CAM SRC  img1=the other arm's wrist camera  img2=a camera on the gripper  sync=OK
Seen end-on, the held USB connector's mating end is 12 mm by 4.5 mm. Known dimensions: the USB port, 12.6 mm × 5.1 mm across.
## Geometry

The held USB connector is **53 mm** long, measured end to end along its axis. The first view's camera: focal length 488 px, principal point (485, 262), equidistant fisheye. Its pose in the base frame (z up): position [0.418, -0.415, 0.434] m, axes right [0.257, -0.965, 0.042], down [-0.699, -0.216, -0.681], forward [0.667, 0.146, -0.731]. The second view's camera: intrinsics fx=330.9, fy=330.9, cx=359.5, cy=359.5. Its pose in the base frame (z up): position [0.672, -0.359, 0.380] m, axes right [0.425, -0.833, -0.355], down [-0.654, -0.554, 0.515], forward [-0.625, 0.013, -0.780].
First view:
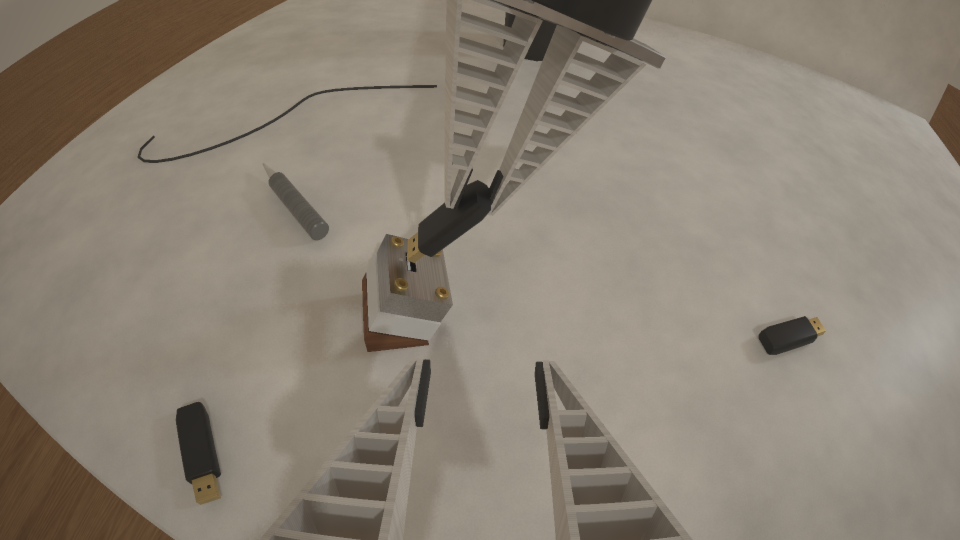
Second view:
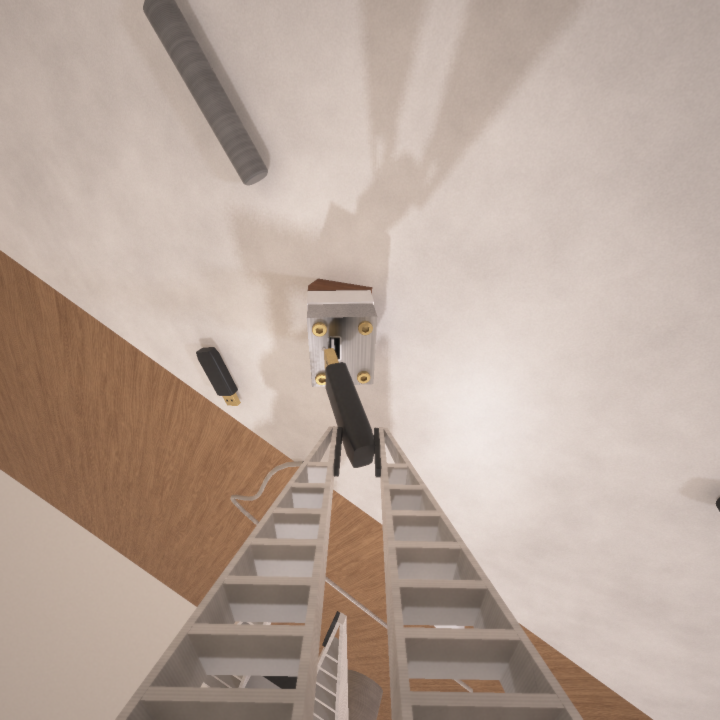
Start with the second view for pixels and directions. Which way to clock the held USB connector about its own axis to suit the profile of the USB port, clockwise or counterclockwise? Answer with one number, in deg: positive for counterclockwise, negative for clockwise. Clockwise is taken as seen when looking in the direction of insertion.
0
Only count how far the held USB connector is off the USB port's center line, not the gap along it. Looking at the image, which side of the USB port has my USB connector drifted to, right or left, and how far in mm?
Left, 3.1 mm
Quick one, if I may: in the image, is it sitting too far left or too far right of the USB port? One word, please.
left
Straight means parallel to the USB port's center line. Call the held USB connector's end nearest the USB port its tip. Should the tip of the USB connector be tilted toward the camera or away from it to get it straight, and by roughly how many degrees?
Away from the camera, 12°
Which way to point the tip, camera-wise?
Away from the camera.
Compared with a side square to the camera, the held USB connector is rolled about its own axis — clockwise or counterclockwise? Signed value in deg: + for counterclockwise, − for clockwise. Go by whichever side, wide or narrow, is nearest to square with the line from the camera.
-13
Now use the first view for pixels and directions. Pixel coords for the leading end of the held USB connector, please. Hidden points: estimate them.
(410, 251)
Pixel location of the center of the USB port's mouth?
(410, 262)
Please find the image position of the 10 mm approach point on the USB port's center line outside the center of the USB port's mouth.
(418, 248)
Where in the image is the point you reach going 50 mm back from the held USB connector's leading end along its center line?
(479, 198)
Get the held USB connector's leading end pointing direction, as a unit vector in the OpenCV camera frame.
[-0.68, 0.44, 0.59]
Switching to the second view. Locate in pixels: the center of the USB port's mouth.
(334, 348)
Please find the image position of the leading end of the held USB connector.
(328, 357)
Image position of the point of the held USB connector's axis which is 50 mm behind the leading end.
(361, 450)
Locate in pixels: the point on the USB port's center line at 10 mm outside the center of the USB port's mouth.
(335, 360)
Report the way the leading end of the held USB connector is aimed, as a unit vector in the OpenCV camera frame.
[-0.30, -0.69, 0.66]
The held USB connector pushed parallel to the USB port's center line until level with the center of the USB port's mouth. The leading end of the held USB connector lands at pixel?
(328, 349)
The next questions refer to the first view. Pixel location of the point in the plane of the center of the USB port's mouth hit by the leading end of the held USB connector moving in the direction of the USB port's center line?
(405, 261)
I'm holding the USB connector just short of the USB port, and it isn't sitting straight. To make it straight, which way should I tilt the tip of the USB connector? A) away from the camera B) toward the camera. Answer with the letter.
B
